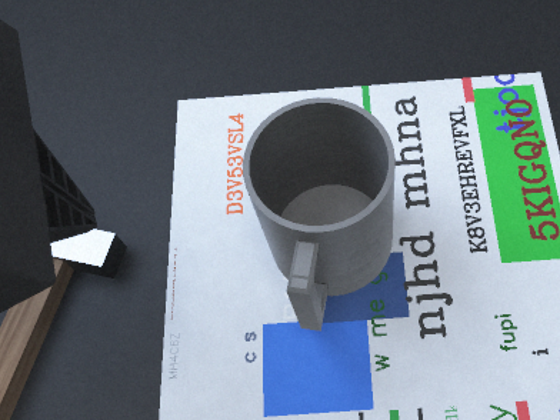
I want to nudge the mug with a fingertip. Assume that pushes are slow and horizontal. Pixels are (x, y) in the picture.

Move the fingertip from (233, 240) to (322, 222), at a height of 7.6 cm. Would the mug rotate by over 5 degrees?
Yes.
